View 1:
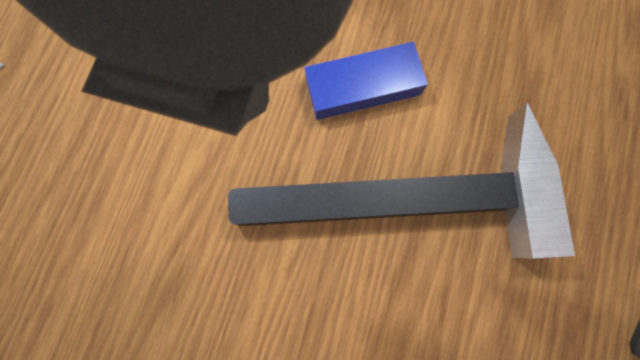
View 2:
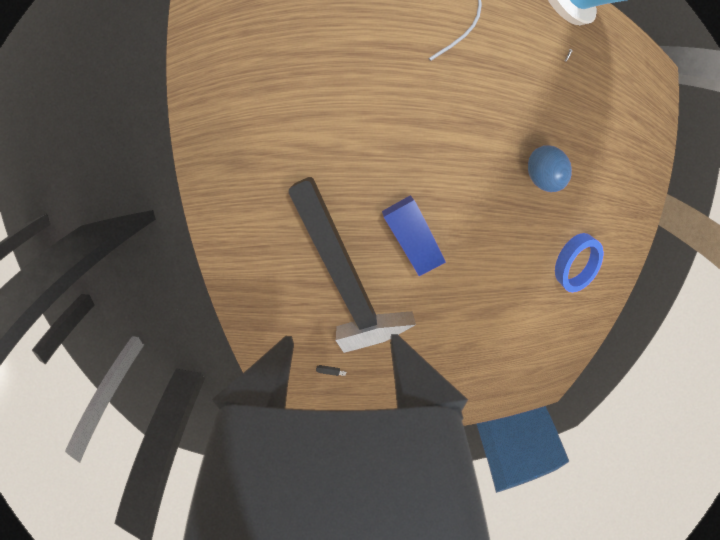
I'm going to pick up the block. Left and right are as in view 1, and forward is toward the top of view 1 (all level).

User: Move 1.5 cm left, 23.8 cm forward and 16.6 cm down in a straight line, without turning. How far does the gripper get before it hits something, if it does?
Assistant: About 25.2 cm
